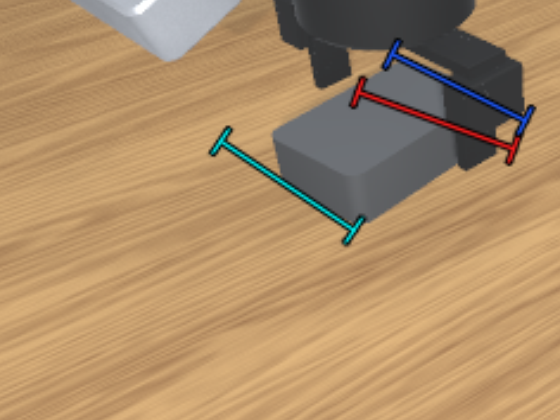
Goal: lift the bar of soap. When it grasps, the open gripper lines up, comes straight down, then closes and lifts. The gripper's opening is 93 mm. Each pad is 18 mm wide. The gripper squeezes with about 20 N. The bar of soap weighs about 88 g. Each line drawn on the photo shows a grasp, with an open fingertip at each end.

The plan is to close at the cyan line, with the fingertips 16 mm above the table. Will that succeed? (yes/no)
no
